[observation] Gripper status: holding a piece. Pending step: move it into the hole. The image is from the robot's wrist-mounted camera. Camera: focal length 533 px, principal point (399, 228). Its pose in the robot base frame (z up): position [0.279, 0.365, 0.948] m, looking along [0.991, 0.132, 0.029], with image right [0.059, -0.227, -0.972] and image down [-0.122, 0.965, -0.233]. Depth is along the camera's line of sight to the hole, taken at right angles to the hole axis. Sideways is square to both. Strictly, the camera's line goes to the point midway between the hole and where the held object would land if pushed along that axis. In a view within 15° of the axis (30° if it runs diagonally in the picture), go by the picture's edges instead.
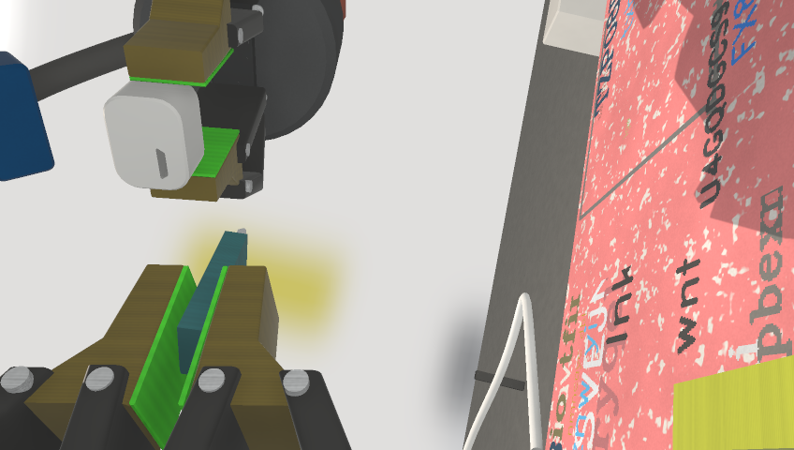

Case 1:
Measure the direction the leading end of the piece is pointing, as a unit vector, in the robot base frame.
[0.89, -0.43, 0.15]
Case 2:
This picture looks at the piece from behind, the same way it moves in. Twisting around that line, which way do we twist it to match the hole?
Counterclockwise.
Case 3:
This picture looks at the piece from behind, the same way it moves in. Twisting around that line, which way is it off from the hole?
Clockwise.
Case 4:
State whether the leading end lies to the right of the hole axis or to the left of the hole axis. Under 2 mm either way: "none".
Right
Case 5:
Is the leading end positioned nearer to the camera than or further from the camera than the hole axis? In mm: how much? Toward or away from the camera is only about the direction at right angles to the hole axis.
Further, 2.4 mm
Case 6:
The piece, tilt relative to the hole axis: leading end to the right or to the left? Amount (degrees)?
Right, 2°
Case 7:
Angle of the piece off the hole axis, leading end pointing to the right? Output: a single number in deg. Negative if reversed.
2
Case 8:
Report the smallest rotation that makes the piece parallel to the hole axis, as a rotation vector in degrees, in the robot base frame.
[-1, -2, 0]
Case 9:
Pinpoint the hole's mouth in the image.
(162, 164)
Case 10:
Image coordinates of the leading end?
(244, 233)
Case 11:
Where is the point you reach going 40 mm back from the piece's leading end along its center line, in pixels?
(198, 338)
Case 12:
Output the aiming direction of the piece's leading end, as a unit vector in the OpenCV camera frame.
[0.01, -0.55, 0.83]
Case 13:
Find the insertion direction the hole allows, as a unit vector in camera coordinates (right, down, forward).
[-0.02, -0.57, 0.82]
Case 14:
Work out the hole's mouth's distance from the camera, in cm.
16.0 cm
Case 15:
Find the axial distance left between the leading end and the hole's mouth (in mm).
9.1 mm
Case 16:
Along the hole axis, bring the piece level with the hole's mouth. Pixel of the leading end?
(251, 215)
